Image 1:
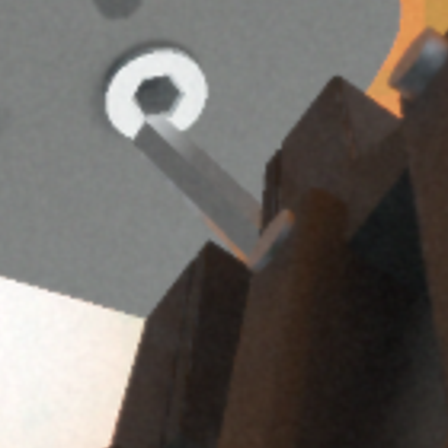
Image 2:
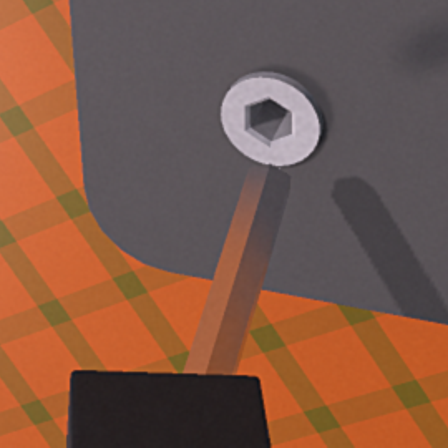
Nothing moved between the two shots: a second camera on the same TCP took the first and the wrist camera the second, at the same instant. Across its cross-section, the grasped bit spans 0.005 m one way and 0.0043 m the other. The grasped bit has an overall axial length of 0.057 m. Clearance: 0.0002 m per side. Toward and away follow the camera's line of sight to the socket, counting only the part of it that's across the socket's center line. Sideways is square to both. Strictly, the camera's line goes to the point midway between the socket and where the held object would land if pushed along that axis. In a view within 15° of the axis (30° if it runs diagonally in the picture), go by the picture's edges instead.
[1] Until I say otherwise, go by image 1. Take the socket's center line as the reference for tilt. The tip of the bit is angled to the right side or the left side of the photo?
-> It is angled to the left side.

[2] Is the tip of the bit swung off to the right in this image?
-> No.

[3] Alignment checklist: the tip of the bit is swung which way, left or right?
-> left

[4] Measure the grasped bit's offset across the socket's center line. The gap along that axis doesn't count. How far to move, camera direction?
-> 2.3 mm away from the camera.

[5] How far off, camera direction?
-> 2.3 mm too close to the camera.

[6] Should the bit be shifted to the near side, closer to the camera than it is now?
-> No

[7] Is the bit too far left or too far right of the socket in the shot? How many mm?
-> Left, 2.1 mm

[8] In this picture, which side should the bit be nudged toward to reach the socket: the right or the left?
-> It should be nudged toward the right.

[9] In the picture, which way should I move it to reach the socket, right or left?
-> right

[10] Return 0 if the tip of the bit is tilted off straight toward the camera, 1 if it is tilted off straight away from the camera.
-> 1

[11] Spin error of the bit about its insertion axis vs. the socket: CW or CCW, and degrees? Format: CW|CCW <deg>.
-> CW 7.0

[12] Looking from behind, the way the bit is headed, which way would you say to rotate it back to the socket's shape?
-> Counterclockwise.

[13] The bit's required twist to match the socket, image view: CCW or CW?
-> CCW
